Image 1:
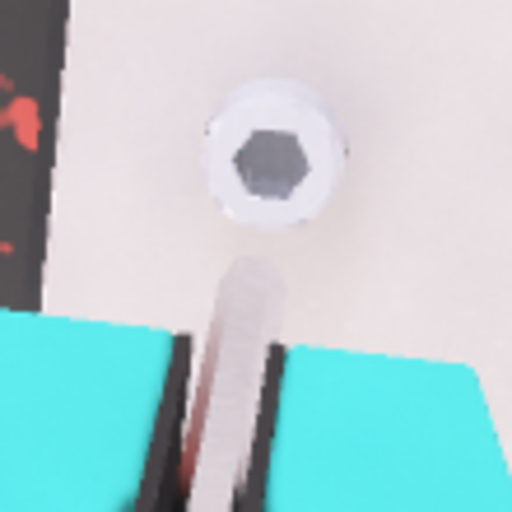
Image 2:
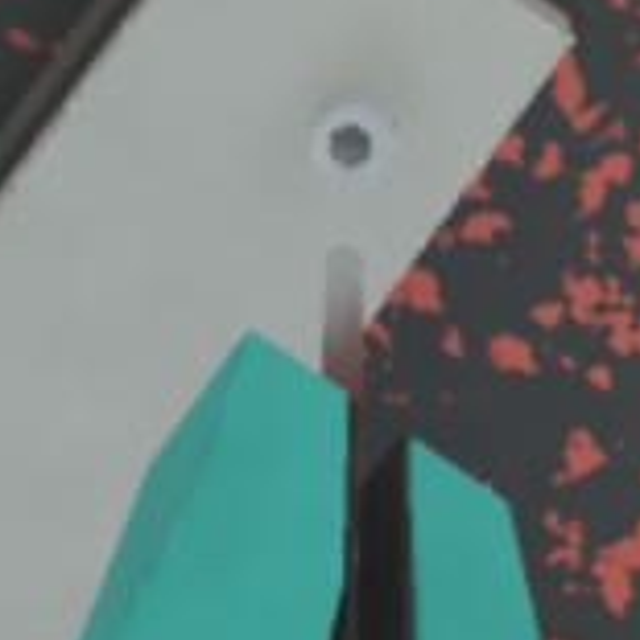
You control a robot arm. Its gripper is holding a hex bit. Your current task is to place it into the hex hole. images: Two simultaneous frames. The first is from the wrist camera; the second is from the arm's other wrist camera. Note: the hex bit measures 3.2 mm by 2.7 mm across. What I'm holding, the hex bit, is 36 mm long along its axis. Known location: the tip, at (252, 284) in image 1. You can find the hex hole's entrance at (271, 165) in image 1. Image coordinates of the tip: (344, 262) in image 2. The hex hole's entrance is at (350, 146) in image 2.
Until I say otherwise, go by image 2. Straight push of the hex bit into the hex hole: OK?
Yes. It's lined up and straight, so push it straight in.

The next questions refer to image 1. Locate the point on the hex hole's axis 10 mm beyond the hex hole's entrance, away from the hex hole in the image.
(261, 218)

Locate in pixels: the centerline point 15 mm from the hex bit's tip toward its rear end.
(233, 388)

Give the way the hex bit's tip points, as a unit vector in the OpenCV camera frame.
[0.06, -0.24, 0.97]

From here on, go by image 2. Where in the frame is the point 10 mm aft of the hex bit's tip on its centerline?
(342, 330)

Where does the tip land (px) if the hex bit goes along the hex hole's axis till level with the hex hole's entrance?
(348, 144)

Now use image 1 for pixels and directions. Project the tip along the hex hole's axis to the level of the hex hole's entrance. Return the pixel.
(275, 165)
